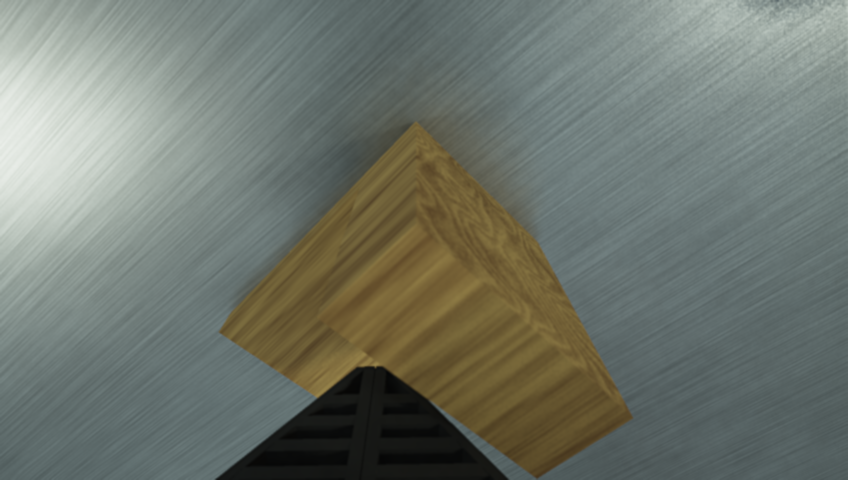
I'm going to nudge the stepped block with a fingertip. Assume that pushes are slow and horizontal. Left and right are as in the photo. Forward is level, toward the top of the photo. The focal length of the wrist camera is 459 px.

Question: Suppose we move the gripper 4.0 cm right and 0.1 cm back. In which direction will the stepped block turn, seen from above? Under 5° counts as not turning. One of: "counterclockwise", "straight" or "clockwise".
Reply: counterclockwise
